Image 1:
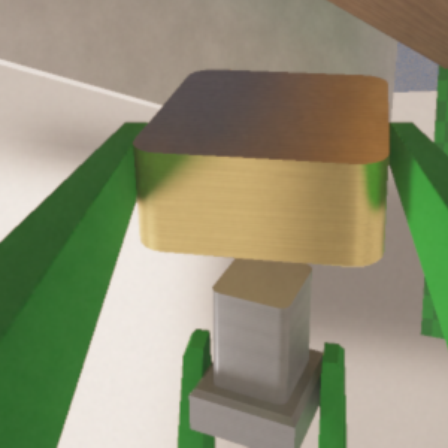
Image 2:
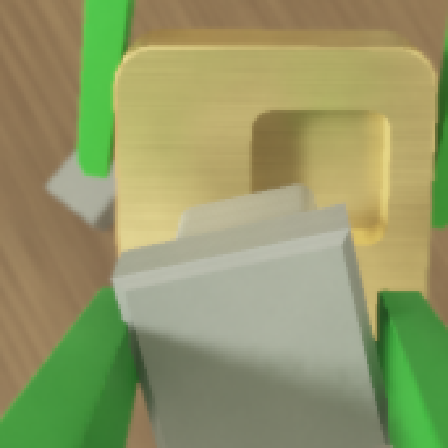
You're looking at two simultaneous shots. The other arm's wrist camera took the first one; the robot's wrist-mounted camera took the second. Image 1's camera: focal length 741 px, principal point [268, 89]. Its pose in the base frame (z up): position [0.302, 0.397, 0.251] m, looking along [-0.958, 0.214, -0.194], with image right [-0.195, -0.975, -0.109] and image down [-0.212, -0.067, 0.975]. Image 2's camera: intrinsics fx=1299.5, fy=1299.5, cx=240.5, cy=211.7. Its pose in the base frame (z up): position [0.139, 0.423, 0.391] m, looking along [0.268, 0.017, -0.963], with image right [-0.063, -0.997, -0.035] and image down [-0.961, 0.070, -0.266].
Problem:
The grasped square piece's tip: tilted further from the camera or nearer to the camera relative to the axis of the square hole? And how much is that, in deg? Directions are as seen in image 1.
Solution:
Nearer, 1°

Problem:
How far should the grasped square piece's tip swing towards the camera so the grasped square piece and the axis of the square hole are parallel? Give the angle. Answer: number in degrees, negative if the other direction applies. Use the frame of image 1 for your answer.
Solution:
-1

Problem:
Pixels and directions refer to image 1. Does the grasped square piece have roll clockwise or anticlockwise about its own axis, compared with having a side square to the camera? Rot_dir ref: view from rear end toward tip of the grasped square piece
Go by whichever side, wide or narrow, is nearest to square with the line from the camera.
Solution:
Anticlockwise

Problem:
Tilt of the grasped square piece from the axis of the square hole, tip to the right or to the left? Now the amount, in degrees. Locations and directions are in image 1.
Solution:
Right, 1°

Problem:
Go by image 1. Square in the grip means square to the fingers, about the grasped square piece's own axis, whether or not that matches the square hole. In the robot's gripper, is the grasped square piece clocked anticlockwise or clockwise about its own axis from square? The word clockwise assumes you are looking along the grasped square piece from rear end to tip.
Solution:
Anticlockwise

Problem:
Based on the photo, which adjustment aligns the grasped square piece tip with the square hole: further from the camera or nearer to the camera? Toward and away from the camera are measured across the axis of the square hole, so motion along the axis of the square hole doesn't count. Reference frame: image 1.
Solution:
Nearer

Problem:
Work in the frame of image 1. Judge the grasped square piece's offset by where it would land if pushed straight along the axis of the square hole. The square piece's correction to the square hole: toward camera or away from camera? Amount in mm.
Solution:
Toward camera, 5.9 mm.

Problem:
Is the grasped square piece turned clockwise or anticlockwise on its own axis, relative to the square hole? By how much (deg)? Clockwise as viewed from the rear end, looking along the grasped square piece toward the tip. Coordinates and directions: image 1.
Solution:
Anticlockwise, 13°

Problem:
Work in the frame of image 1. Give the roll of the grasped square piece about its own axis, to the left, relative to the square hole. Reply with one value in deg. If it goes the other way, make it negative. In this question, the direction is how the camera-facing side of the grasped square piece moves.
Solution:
13
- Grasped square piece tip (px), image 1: [263, 277]
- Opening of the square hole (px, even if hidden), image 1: [302, 213]
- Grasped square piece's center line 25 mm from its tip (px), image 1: [262, 392]
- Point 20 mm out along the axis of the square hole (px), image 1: [301, 318]
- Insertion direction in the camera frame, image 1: [0.00, -0.95, -0.32]
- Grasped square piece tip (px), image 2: [258, 260]
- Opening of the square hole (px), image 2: [319, 178]
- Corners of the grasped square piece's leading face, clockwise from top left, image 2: [176, 210], [311, 181], [339, 309], [207, 336]
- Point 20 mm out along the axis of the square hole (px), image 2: [331, 224]
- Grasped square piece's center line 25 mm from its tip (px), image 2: [257, 349]
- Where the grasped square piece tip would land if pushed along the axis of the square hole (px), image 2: [256, 220]
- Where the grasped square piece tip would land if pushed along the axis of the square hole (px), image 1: [262, 196]

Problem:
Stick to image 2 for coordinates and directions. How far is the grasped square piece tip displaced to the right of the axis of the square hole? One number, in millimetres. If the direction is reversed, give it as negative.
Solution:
-7.3

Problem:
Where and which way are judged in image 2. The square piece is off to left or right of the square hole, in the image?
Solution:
Left
